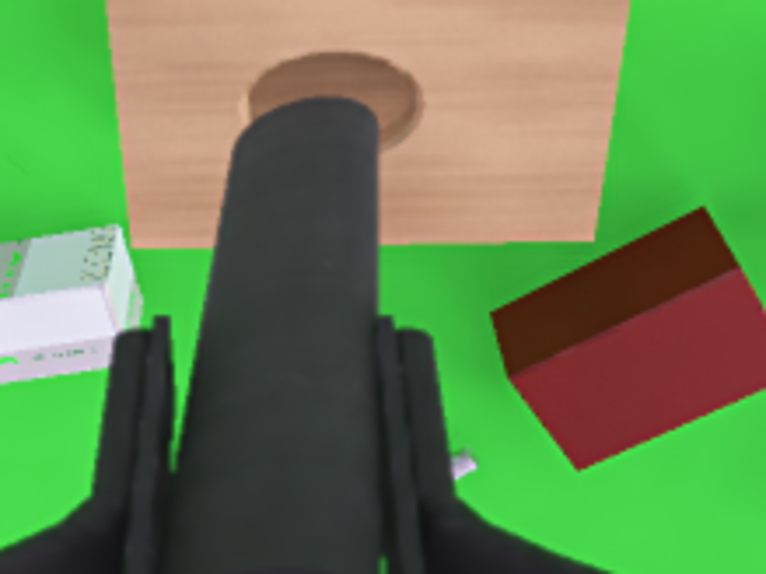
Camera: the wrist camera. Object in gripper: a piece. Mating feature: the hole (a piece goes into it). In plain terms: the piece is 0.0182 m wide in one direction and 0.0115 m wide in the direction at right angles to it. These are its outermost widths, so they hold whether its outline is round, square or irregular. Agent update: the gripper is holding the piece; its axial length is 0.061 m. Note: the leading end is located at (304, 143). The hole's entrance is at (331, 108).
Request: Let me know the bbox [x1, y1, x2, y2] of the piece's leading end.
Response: [231, 96, 379, 188]
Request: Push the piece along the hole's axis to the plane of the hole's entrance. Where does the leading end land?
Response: (302, 110)
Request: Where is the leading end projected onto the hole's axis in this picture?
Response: (335, 140)
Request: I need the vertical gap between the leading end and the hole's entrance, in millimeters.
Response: 8 mm
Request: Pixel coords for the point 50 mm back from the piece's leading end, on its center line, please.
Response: (270, 497)
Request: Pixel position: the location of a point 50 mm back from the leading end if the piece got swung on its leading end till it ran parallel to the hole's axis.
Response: (321, 467)
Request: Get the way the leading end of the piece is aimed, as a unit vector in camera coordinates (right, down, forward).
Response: [0.08, -0.57, 0.82]
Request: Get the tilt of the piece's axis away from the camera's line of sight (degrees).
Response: 34.2°
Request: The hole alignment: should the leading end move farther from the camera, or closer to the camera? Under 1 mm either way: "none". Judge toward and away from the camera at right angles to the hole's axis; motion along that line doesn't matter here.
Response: none
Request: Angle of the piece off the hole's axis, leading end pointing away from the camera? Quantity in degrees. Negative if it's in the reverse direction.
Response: -3.7
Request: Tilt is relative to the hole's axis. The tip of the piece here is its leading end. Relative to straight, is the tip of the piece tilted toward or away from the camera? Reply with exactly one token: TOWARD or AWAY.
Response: TOWARD
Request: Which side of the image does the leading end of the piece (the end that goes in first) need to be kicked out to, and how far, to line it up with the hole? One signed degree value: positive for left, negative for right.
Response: 4.8°
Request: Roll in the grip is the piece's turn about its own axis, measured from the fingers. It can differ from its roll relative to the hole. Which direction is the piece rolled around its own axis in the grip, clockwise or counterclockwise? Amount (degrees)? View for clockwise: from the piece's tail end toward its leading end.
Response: Counterclockwise, 27.0°
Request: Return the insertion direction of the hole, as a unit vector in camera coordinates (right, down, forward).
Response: [0.00, -0.51, 0.86]
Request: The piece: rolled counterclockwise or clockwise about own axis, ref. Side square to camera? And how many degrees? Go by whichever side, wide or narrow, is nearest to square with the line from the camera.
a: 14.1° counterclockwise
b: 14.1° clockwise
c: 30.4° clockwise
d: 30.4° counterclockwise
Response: d
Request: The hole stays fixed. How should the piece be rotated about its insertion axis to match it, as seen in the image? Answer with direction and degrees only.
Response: clockwise 25.5 degrees
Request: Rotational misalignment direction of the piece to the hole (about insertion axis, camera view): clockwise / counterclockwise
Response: counterclockwise
